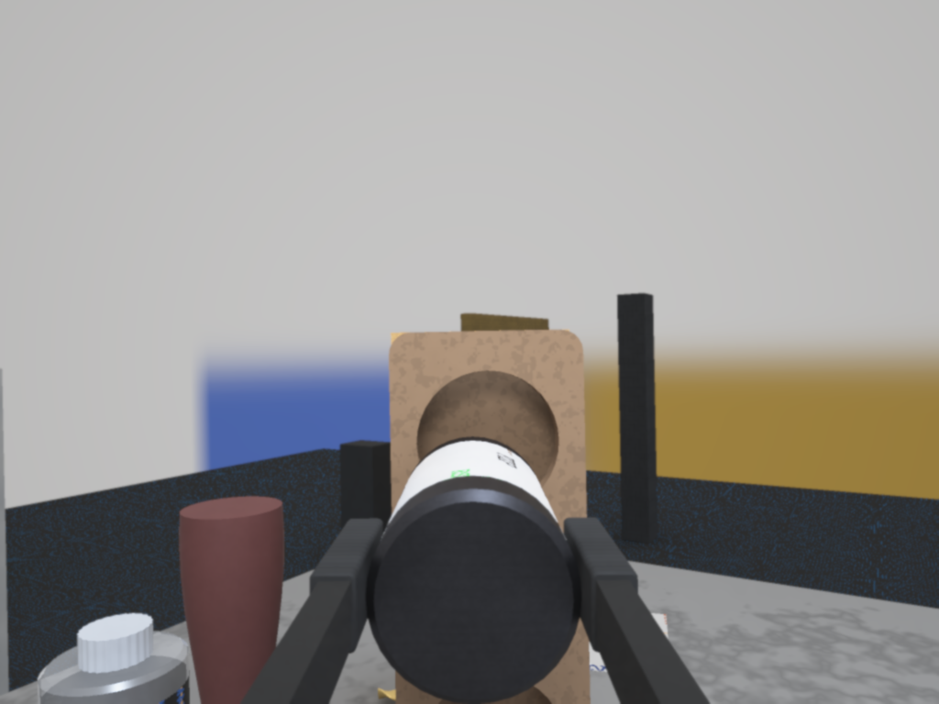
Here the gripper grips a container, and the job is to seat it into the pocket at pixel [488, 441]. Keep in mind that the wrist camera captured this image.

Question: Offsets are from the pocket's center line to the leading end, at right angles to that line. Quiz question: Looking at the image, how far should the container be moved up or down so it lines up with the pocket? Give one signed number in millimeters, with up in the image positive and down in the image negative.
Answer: +18.2 mm
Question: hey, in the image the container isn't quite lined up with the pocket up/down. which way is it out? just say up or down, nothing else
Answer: down
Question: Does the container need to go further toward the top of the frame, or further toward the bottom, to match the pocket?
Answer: Further toward the top
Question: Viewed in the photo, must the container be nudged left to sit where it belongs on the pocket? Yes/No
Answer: No
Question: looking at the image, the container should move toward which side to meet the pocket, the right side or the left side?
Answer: the right side
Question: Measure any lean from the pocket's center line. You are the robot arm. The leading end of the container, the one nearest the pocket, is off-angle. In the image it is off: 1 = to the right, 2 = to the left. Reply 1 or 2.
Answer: 1
